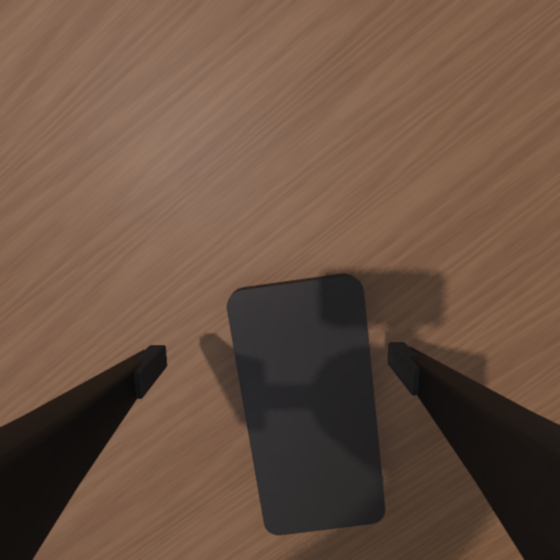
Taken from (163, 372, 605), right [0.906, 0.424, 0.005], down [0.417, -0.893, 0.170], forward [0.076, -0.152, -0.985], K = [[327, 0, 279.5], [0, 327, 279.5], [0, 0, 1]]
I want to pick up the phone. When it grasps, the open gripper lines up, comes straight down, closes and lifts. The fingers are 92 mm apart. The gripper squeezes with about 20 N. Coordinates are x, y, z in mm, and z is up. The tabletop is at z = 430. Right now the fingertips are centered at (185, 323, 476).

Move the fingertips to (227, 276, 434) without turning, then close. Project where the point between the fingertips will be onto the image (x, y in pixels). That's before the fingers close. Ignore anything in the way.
(308, 424)

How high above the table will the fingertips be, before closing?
4 mm

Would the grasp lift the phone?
Yes.
